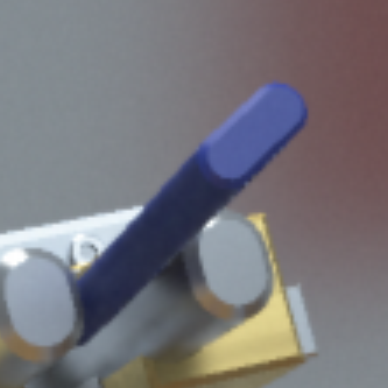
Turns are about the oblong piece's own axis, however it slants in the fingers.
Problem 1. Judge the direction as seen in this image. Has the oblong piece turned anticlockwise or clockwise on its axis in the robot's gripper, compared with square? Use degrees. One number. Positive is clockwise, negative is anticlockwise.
-30

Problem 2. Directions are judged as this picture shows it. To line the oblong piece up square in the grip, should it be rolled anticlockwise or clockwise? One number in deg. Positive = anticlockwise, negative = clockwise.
-30
